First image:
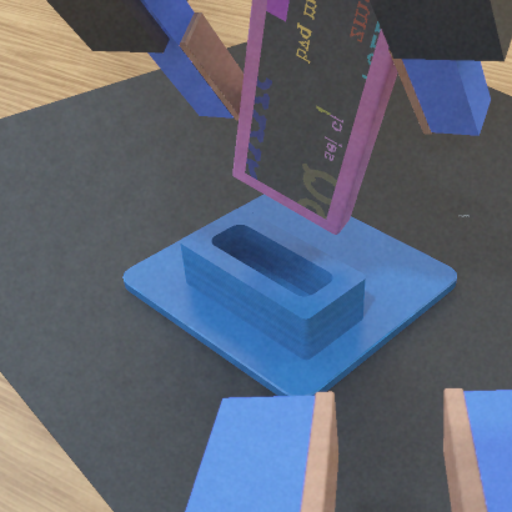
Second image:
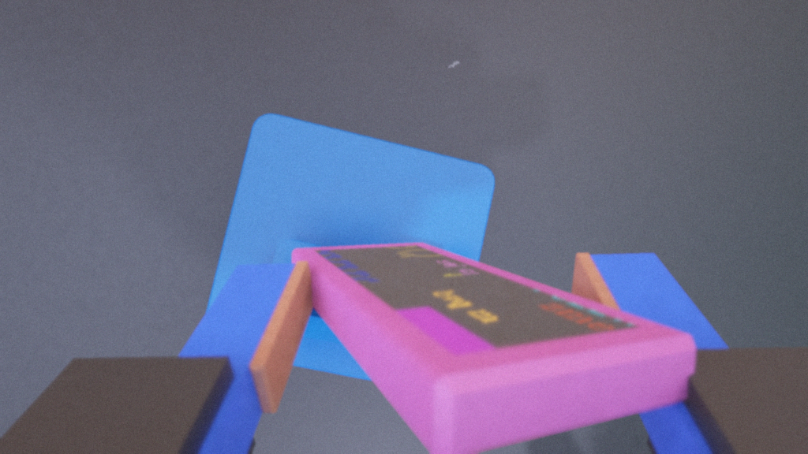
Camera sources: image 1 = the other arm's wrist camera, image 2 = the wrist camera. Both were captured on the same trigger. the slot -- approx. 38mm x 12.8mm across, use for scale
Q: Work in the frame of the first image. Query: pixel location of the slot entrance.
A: [270, 258]
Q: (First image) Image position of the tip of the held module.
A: [290, 199]
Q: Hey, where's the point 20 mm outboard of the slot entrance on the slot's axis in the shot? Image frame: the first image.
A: [267, 195]
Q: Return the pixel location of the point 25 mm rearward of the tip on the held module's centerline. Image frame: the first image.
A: [305, 131]
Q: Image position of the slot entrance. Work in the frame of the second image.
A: [359, 301]
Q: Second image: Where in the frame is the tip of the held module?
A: [360, 261]
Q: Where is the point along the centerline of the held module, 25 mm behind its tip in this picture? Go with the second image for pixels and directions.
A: [399, 284]
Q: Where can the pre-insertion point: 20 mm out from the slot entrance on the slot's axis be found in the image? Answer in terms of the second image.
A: [361, 310]
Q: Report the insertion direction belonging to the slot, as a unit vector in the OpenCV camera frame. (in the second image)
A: [-0.11, 0.05, 0.99]
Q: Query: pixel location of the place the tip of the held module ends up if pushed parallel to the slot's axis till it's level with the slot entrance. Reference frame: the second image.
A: [359, 259]
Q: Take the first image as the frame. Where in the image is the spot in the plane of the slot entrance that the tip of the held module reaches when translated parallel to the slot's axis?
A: [291, 238]
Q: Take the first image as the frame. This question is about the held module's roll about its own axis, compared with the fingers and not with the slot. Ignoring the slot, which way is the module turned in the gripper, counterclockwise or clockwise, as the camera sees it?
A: It's turned clockwise in the gripper.
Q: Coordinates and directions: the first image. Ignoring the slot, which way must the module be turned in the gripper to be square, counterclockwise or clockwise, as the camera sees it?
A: It must be turned counterclockwise in the gripper.
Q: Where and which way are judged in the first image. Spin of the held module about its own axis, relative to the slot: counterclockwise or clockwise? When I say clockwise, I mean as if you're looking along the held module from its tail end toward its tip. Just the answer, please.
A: Counterclockwise
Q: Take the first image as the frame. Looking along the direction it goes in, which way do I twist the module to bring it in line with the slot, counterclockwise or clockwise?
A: Twist it 13.9° clockwise.
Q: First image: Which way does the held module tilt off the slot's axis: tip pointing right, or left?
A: Left
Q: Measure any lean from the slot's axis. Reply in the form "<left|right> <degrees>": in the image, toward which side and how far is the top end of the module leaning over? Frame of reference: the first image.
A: right 8.9
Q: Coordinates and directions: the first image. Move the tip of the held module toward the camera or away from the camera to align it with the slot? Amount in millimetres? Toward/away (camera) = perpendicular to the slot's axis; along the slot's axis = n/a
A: 9.3 mm toward
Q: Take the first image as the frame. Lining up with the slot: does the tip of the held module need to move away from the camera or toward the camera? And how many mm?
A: 9.3 mm toward
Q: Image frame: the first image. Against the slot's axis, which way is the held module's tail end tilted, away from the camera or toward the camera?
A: Toward
